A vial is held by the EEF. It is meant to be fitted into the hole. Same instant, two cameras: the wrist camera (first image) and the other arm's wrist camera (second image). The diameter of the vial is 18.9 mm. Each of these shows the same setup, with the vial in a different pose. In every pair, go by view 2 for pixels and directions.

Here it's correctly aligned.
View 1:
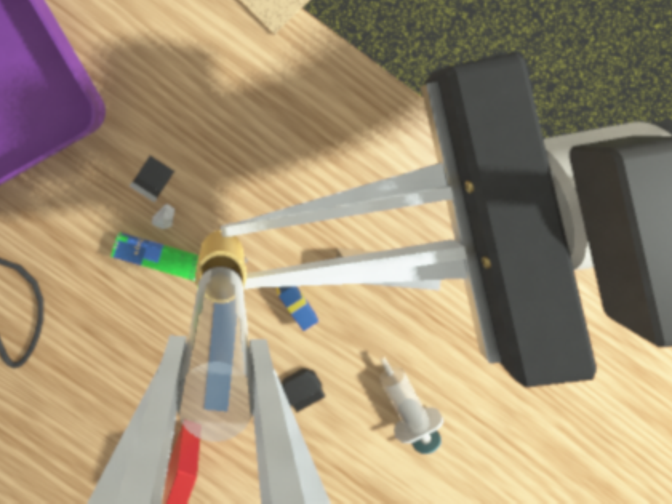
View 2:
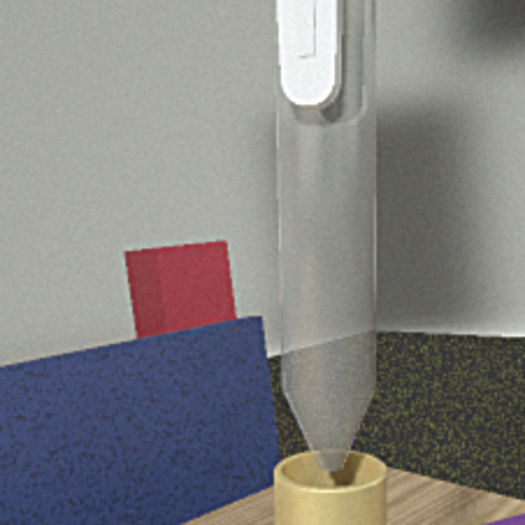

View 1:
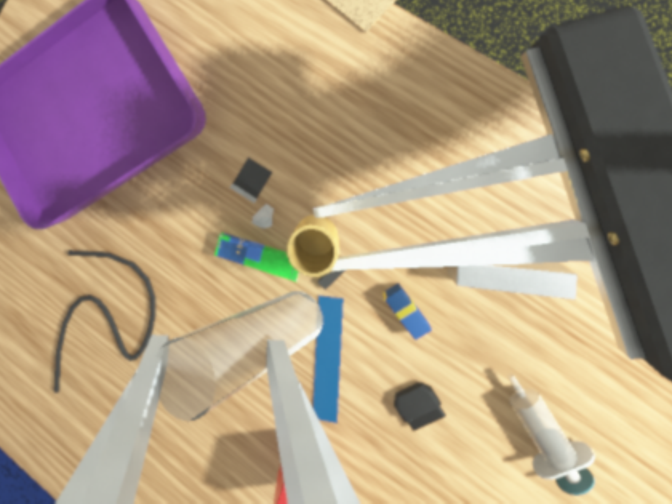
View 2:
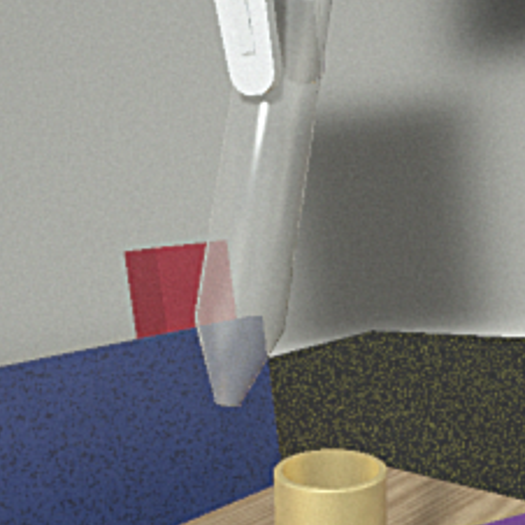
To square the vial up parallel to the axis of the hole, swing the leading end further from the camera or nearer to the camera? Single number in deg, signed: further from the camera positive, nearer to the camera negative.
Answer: 14
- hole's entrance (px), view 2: [330, 468]
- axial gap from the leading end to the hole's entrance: 12.3 mm

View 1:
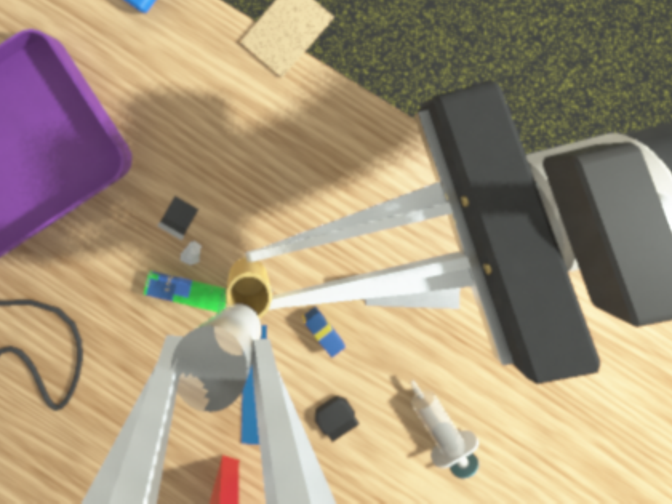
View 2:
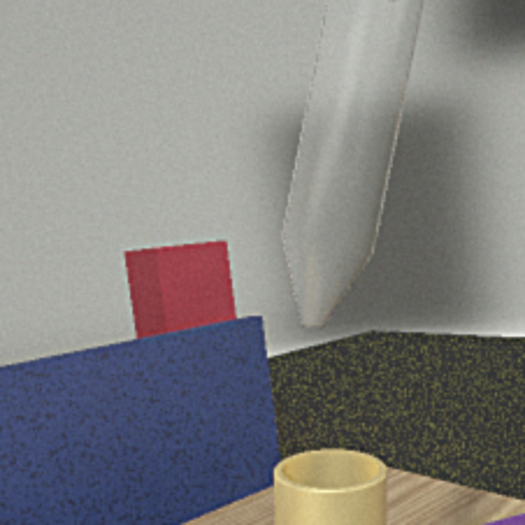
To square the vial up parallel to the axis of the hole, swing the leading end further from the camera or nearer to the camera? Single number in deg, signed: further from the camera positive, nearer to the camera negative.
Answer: 1
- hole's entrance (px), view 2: [330, 468]
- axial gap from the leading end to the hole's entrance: 28.6 mm

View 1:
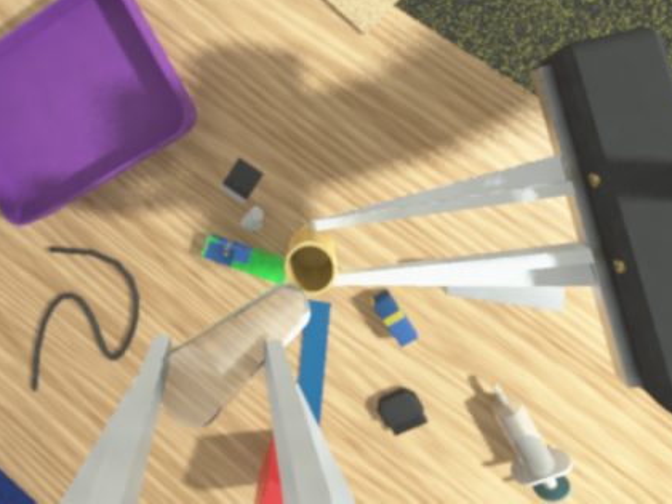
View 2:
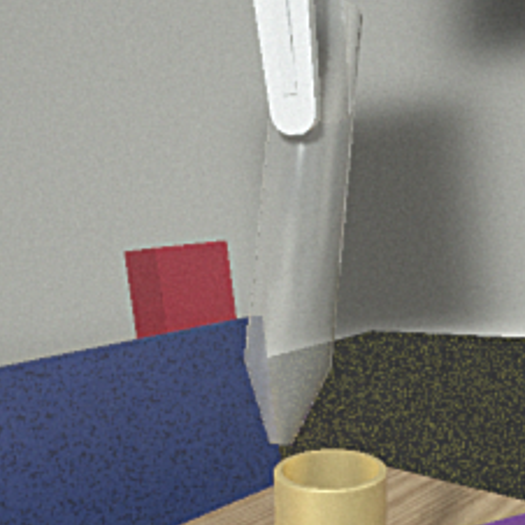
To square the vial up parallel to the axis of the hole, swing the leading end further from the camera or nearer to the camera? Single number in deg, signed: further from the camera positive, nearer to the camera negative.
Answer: 13
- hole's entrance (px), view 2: [330, 468]
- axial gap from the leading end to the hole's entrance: 2.9 mm

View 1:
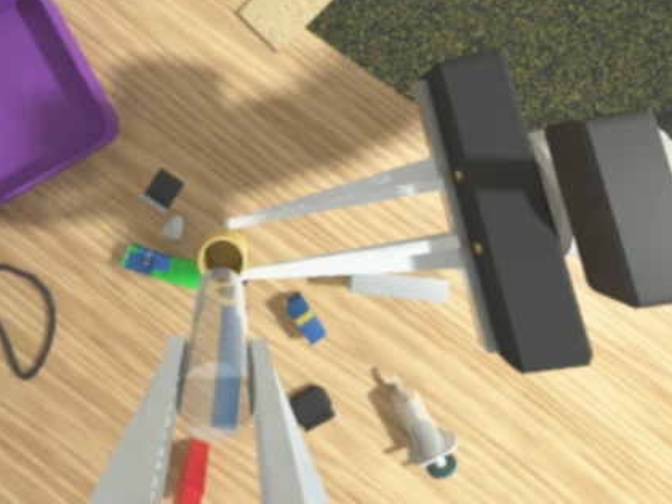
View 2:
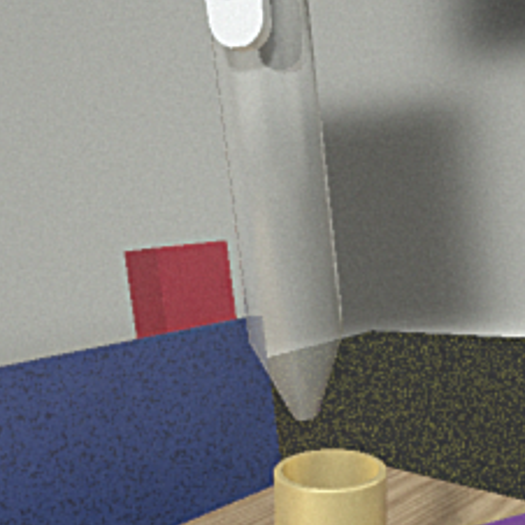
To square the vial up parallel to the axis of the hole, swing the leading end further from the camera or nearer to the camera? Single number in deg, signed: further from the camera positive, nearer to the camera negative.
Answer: -1
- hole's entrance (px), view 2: [330, 468]
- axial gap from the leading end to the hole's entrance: 10.6 mm
